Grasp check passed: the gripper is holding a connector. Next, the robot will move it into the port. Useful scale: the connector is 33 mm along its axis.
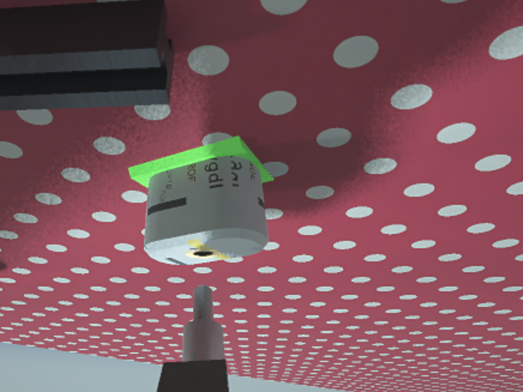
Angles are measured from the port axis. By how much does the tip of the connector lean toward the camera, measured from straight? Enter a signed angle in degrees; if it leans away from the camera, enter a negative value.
-22°
